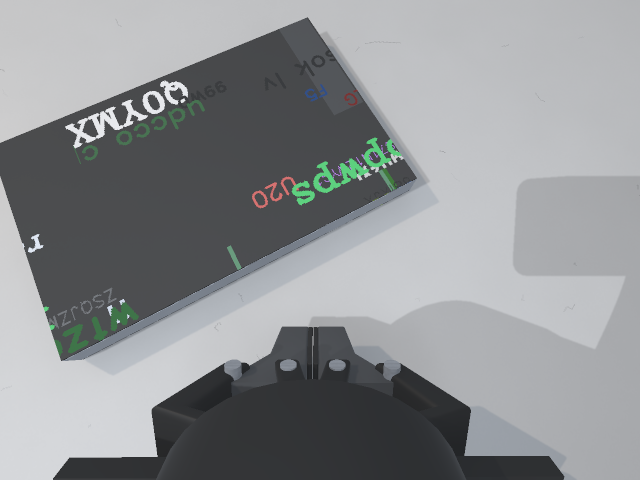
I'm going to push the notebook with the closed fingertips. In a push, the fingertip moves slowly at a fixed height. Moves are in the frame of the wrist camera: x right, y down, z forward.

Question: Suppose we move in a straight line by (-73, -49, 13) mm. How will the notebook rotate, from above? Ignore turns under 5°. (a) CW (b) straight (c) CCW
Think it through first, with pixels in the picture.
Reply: The push goes from (312, 355) to (128, 220).
In the picture, it goes mostly left.
The center of mass is at (207, 169).
The push's line passes below the center of mass.
Pushing left, below the center of mass, turns it clockwise.
Answer: a
